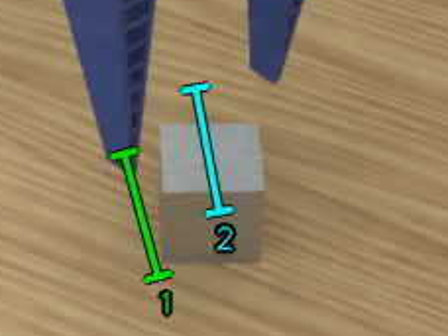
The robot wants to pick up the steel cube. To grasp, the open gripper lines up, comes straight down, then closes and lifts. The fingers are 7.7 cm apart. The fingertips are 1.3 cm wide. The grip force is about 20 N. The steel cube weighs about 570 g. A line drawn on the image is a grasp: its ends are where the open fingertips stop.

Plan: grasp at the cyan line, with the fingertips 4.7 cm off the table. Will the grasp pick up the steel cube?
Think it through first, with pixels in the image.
Open fingertips: [195, 88] and [219, 211]
Way in: clear.
Between the pads: nothing. They close 0.6 cm short of it.
Answer: No.
